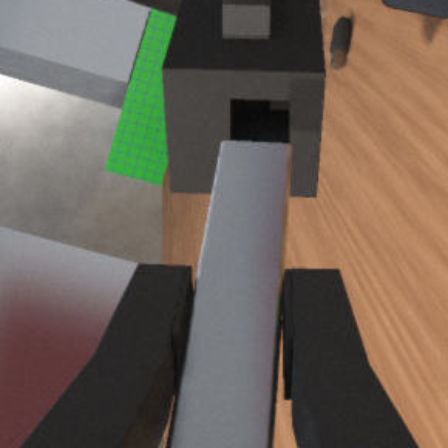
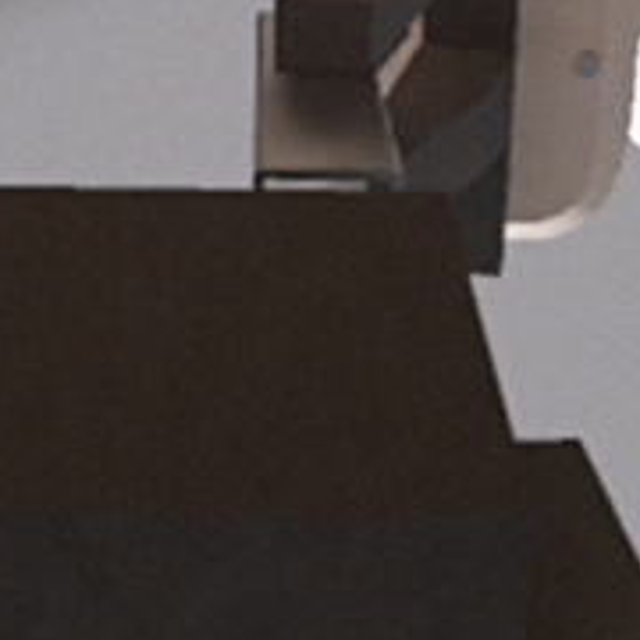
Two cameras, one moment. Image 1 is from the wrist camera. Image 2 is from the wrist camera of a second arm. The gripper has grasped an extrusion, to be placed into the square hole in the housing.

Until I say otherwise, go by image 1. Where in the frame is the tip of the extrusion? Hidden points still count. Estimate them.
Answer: (255, 170)
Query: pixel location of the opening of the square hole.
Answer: (260, 125)
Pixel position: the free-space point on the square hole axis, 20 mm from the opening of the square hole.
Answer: (257, 173)
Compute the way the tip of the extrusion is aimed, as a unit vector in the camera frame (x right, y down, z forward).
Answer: [0.07, -0.59, 0.81]
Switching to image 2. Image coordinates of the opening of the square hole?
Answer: (250, 360)
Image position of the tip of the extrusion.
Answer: (326, 241)
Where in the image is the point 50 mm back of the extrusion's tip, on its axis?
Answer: (313, 111)
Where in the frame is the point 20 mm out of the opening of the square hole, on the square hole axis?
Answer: (252, 271)
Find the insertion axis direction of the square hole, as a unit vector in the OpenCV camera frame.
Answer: [-0.01, 0.31, -0.95]
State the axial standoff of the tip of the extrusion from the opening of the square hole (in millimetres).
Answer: 28.5 mm
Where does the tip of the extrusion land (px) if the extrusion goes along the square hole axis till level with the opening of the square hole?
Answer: (337, 363)
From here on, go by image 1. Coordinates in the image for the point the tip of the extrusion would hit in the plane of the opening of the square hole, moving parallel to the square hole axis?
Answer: (260, 100)
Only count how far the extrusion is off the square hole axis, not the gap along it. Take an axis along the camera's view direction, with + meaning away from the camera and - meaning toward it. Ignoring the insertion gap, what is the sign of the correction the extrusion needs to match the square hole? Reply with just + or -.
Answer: +
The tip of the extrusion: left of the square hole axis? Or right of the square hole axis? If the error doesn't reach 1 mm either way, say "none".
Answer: none
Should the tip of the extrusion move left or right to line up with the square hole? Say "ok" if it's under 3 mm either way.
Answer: ok
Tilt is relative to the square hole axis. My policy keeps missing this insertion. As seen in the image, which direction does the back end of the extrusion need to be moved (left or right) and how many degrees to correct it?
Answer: Right, 2 degrees
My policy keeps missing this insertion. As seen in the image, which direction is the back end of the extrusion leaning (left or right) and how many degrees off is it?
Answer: Left, 2 degrees
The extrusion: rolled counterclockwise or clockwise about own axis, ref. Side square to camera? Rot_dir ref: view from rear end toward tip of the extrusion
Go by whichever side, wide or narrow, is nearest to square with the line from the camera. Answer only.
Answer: counterclockwise
